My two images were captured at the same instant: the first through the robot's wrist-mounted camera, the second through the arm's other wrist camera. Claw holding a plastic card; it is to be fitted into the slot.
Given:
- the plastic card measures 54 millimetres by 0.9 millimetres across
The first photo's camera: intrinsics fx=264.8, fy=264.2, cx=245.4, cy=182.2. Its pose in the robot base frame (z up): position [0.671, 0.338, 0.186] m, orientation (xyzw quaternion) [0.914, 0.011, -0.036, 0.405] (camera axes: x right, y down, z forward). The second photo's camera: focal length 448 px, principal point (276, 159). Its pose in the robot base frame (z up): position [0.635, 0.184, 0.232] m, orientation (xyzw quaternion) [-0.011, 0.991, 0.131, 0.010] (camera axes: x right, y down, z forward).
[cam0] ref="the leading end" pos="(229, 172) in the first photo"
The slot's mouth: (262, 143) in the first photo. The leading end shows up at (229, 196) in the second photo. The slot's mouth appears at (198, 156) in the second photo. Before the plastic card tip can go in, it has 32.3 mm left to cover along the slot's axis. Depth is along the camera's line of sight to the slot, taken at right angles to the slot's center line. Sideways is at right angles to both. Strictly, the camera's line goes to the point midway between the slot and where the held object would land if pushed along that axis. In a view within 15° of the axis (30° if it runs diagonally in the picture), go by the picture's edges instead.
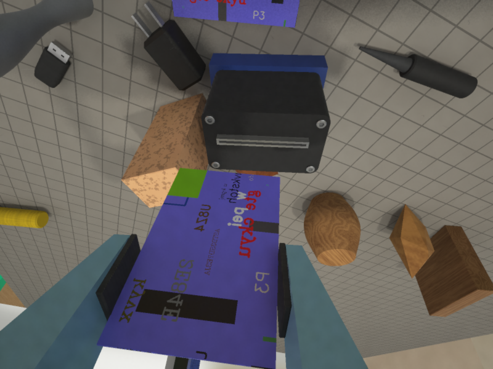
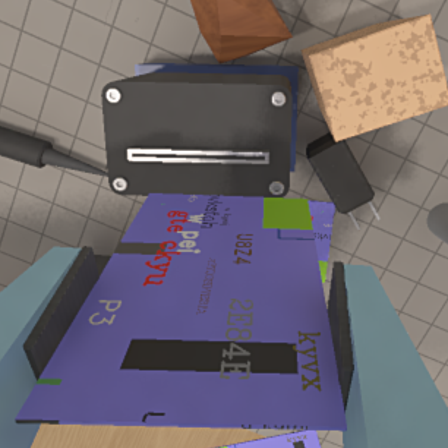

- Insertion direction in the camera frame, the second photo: [0.02, -0.26, 0.97]
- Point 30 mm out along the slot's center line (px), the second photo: (181, 178)

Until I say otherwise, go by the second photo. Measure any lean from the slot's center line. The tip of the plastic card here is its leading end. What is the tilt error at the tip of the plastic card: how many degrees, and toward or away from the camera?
4° toward the camera

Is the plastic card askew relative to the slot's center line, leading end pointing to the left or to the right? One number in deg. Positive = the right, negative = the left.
-5
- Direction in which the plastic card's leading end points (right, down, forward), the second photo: [-0.01, -0.36, 0.93]
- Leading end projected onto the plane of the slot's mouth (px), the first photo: (235, 135)
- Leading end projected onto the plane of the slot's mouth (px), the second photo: (238, 170)
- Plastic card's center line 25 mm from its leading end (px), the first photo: (221, 206)
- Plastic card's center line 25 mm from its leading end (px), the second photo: (221, 234)
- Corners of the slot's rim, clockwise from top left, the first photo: (219, 140), (305, 144), (305, 146), (219, 142)
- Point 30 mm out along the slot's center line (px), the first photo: (260, 178)

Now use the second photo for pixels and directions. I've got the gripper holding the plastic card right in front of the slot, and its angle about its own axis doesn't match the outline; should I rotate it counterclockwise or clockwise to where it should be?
Rotate it 2° counterclockwise.

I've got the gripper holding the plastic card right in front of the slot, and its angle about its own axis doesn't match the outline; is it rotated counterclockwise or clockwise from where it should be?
It's rotated 2° clockwise from where it should be.
